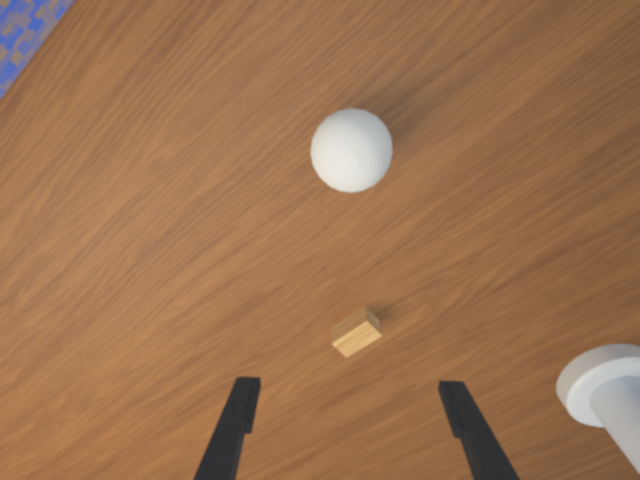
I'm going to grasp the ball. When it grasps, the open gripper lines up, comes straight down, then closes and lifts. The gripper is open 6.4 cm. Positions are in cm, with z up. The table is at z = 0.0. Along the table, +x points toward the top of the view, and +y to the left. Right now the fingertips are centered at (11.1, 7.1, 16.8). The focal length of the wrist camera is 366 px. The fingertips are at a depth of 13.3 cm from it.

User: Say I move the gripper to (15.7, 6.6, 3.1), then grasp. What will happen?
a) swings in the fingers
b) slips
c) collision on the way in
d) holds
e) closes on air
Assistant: d
